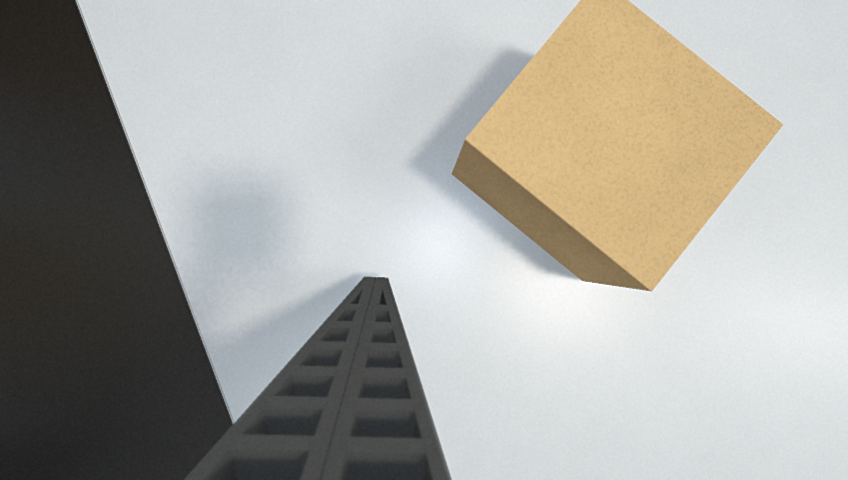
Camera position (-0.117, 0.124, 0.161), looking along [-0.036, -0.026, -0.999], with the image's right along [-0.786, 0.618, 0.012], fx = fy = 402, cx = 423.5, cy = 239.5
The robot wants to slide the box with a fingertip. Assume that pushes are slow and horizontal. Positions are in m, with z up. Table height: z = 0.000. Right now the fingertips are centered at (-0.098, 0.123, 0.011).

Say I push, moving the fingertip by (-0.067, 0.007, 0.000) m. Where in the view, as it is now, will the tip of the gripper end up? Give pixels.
(528, 191)

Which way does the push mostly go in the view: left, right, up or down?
right

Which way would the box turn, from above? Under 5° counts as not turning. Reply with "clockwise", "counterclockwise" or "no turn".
no turn

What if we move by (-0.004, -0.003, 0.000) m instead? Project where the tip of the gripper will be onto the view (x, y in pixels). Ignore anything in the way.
(380, 273)

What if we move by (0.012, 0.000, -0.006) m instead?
(354, 304)
